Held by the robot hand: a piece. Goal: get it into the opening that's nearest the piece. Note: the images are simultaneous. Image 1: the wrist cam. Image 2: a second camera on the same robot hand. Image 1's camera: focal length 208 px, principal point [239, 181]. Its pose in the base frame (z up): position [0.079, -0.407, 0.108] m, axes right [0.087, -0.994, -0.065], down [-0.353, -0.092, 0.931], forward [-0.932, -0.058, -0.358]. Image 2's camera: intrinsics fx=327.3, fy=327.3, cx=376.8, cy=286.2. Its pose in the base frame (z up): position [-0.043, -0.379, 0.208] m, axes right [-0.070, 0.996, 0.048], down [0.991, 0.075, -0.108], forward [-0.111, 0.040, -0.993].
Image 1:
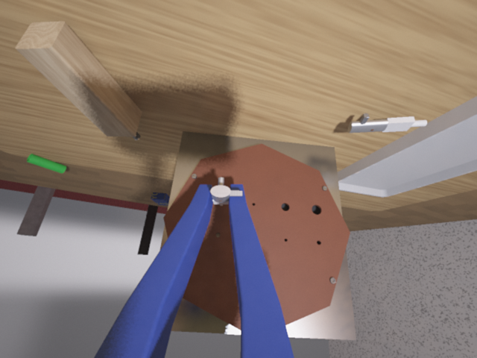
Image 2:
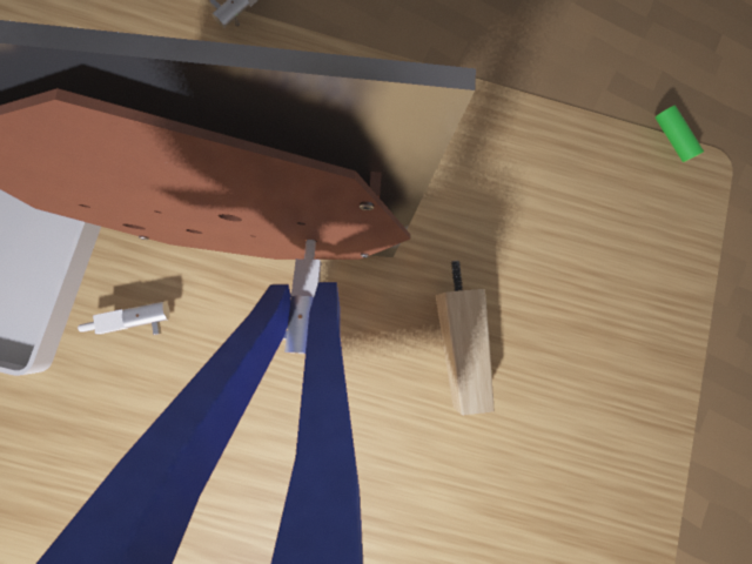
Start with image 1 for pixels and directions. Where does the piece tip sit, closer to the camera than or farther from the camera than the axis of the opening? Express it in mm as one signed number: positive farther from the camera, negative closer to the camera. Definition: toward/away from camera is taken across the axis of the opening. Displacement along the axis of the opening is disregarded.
-1

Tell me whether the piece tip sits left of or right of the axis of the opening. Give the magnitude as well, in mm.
0 mm

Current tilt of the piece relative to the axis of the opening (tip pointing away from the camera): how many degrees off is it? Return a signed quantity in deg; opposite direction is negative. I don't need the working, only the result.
7

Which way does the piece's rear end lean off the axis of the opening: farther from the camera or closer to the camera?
closer
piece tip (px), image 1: [221, 203]
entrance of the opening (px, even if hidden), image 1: [221, 201]
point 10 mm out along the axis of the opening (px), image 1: [221, 197]
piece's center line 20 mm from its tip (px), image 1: [221, 199]
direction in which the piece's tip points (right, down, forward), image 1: [-0.08, 0.23, 0.97]
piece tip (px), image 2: [311, 241]
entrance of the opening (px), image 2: [311, 240]
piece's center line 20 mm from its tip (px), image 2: [305, 285]
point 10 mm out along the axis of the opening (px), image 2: [309, 263]
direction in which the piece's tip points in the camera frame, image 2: [0.06, -0.97, 0.24]
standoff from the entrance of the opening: 1 mm
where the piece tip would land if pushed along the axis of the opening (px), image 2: [311, 240]
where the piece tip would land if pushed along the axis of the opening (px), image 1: [221, 203]
